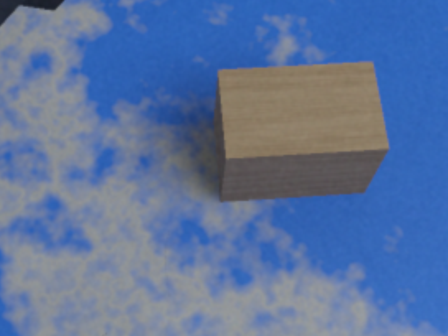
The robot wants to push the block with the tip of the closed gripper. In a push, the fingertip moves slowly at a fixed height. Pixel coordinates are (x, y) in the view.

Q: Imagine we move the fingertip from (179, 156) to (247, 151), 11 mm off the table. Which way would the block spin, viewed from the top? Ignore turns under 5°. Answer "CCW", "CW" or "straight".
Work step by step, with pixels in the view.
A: In the view, it goes mostly right.
The center of mass is at (294, 134). Projected to the push's height, it's at (289, 149).
The push's line passes through the center of mass.
Pushing right, through the center of mass, slides it with almost no turn.
Answer: straight
